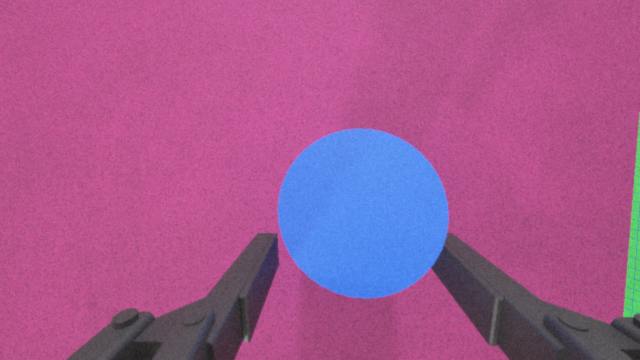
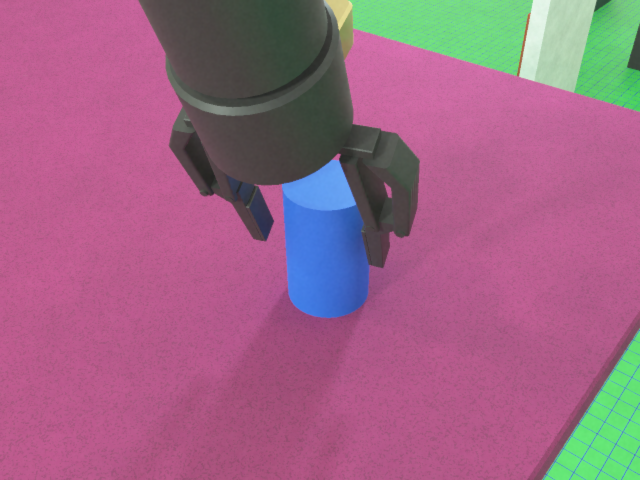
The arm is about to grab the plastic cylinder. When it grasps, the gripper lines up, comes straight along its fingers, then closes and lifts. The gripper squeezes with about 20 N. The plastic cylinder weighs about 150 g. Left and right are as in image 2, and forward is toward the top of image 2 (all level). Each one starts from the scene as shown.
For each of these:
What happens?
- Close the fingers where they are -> It's held firmly, and lifts cleanly.
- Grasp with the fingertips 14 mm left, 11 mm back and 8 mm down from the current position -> It slips out as the fingers close.
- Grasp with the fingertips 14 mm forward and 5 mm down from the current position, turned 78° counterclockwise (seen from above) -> It's held firmly, and lifts cleanly.
